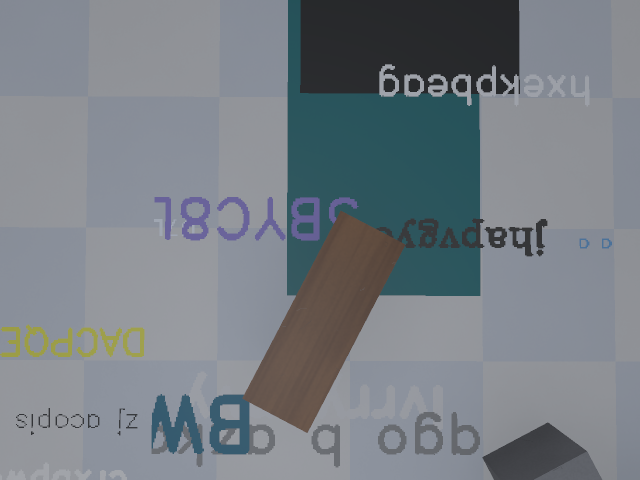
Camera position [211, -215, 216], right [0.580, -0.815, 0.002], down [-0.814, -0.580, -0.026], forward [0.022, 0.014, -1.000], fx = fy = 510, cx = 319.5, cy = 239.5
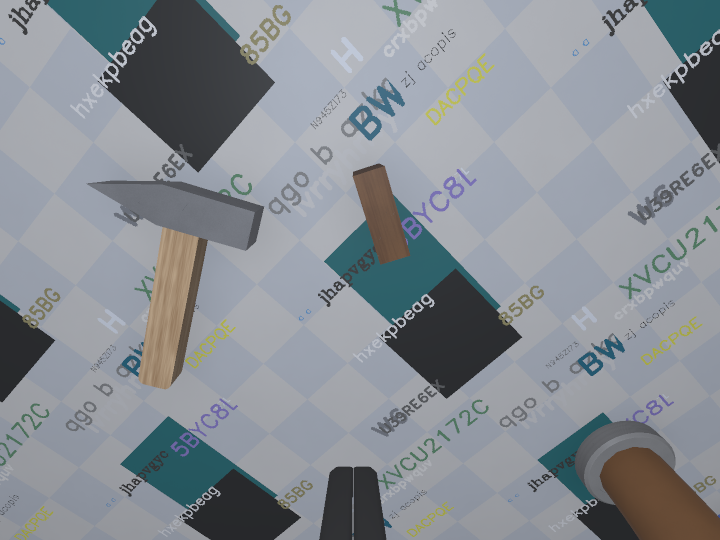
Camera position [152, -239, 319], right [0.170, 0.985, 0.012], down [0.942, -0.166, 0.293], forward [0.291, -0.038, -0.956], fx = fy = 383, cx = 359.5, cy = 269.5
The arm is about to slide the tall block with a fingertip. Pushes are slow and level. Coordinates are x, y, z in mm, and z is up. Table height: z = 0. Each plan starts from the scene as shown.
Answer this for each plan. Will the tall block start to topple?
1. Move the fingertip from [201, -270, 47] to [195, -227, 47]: Yes.
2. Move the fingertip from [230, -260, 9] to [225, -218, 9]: No.
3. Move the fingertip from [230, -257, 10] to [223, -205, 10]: No.
